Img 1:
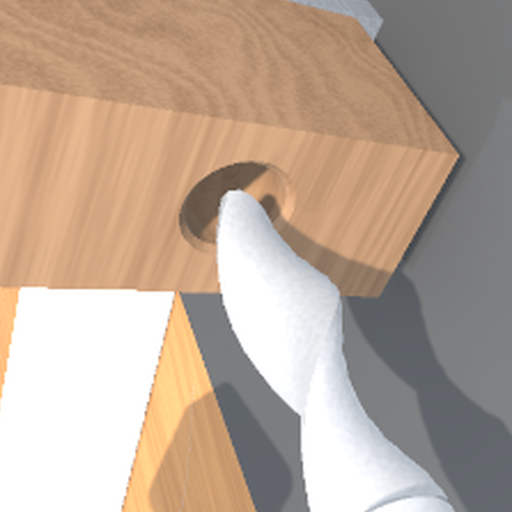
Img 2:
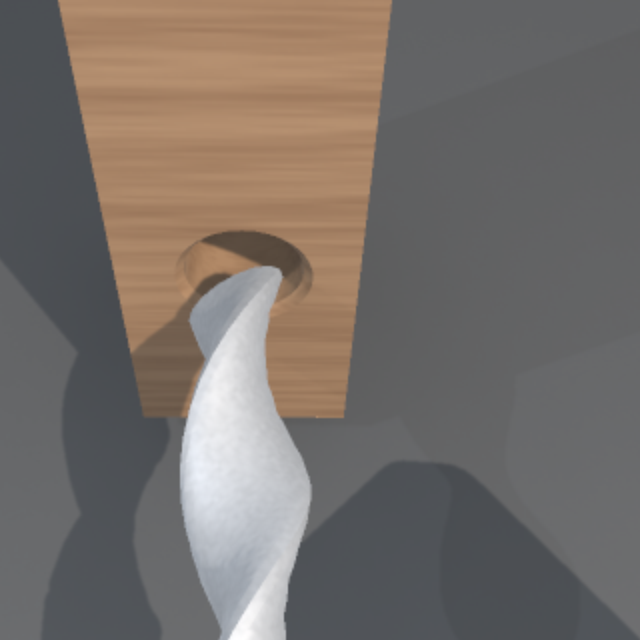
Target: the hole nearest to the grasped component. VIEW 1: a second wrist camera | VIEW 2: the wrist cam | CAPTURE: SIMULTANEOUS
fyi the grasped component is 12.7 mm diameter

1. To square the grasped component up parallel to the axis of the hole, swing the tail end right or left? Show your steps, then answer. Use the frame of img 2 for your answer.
Leading end at (235, 299)
30 mm back along its center line: (248, 533)
If it were straight, that would be at (231, 551)
The difference has a component of 16.5 px right
At about 10.39 px/mm, that's 16.5 / 10.39 = 1.6 mm
Its tail end leans asin(1.6 / 30) = 3° that way, so its leading end points left
Final answer: Left
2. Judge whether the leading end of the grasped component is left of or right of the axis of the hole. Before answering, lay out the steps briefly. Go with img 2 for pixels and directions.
Leading end at (235, 299), hole at (243, 278)
Gap along the axis ≈ 2.2 mm
Pushed straight in, it lands at (235, 282)
Its miss has a component of 8.6 px left
Scale that way ≈ 9.21 px/mm
Offset = 8.6 / 9.21 = 0.9 mm
Final answer: Left
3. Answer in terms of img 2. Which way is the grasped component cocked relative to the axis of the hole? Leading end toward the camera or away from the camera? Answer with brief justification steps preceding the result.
If it were straight, the grasped component would be seen about 53° from end-on
It's seen about 46° from end-on
Its tail end leans 53 - 46 = 7° toward the camera, so its leading end points away from the camera
Final answer: Away
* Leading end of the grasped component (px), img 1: (248, 228)
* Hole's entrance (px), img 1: (239, 210)
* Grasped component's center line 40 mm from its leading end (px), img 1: (359, 465)
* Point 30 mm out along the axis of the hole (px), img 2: (241, 527)
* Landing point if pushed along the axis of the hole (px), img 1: (242, 216)
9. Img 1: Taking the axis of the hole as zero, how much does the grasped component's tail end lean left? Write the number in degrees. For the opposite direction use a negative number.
3
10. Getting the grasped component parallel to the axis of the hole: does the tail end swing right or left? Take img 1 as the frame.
Right
